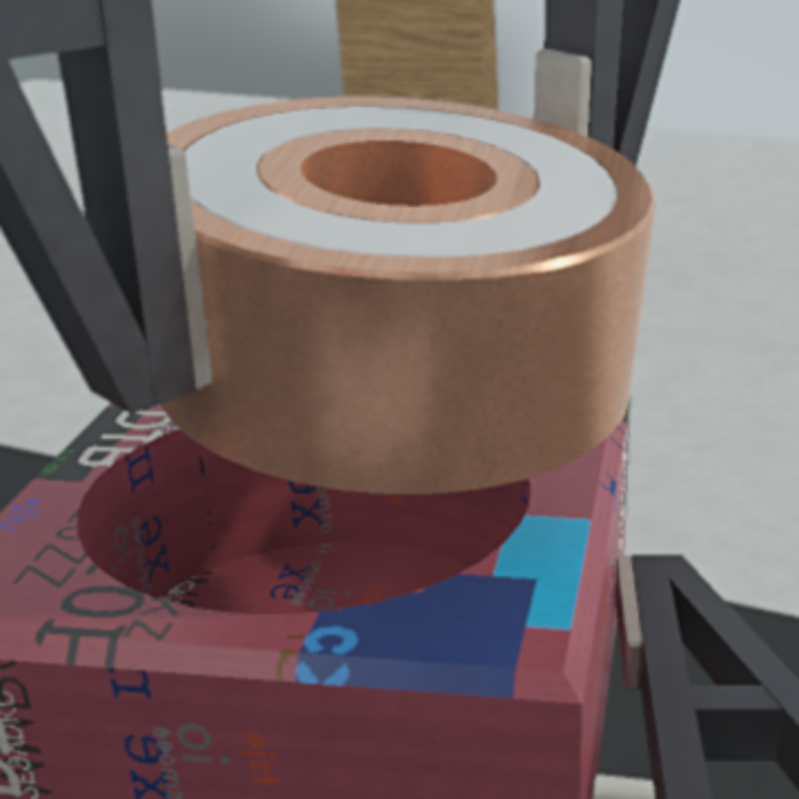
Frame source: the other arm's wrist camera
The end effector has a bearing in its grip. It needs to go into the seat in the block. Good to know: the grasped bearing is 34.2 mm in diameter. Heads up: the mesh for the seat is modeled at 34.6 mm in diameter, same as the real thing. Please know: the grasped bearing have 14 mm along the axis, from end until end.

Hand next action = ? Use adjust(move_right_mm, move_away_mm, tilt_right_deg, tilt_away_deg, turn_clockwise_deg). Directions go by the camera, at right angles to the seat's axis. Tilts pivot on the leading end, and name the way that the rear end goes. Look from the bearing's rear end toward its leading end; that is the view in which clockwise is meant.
adjust(-7.2, 1.9, -4, 5, 0)
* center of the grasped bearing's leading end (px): (395,368)
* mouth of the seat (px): (308,492)
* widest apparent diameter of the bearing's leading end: 476 px
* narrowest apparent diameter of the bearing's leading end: 218 px
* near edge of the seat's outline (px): (310,612)
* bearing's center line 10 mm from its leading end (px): (398,236)
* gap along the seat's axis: 11 mm
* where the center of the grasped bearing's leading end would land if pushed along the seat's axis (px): (403,496)
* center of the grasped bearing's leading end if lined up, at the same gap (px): (295,364)
